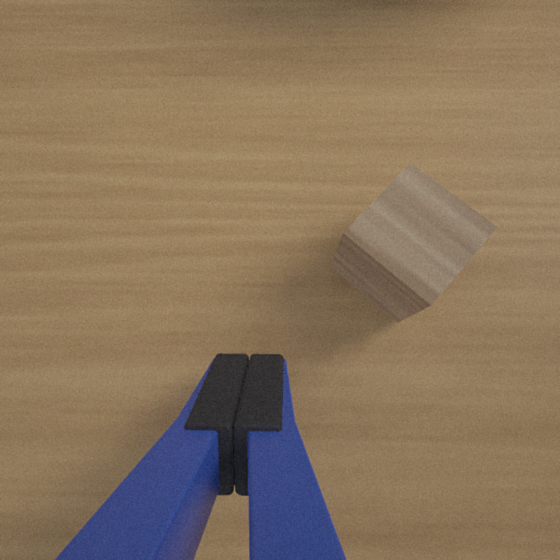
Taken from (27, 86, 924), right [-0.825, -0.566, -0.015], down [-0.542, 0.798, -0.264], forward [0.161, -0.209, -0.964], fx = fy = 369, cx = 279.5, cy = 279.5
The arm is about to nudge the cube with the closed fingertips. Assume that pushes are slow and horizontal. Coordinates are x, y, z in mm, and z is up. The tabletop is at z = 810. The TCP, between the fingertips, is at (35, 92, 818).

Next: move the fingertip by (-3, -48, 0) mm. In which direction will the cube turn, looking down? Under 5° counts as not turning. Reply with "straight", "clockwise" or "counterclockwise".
clockwise

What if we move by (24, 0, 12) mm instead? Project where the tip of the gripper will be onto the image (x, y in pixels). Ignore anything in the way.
(170, 326)
